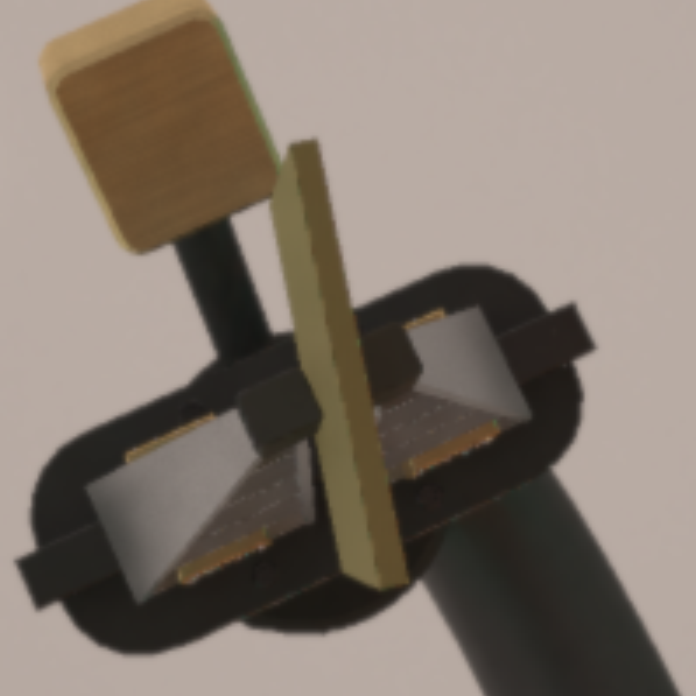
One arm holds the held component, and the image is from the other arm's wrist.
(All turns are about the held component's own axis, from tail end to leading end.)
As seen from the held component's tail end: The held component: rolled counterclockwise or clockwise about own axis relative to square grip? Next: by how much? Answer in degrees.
Counterclockwise, 13 deg

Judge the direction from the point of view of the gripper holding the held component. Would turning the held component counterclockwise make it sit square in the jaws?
No

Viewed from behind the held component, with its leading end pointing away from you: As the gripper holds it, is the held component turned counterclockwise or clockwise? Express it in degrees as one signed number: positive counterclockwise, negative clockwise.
13

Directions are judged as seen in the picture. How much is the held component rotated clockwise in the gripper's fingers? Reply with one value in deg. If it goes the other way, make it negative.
13
